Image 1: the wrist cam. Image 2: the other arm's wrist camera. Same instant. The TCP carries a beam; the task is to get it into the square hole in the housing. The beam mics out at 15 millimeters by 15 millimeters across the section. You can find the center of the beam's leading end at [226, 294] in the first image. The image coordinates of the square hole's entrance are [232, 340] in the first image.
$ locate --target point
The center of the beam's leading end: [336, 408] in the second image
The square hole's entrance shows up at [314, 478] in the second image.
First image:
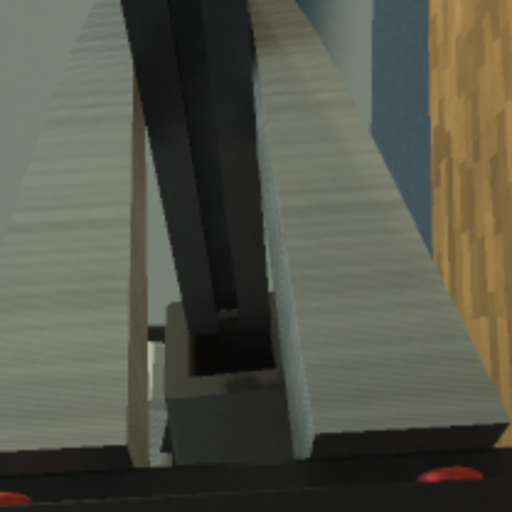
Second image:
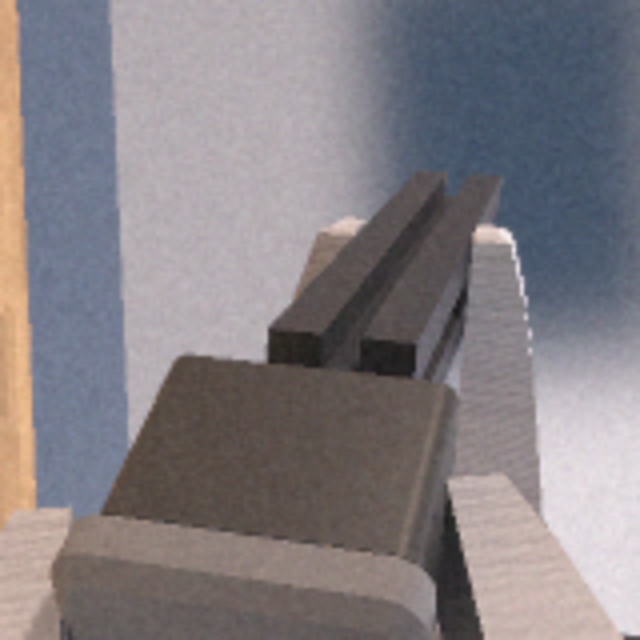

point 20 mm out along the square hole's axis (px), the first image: [220, 251]
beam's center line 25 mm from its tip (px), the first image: [215, 212]
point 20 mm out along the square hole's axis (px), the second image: [355, 352]
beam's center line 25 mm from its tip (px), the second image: [376, 343]
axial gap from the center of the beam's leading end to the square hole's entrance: 10.5 mm
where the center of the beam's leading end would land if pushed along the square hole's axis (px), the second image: [313, 477]
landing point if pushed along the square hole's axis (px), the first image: [232, 339]

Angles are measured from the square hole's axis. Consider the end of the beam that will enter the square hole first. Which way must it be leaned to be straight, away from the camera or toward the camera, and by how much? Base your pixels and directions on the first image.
Toward the camera, 21°

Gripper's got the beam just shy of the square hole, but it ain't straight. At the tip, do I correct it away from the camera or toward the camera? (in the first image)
Toward

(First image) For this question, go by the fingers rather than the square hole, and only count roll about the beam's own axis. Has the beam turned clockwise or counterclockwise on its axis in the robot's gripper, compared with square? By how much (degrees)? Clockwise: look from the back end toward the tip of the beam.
1° counterclockwise

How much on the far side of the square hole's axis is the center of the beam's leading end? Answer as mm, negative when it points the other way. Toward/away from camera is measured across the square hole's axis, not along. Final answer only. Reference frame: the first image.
0.0
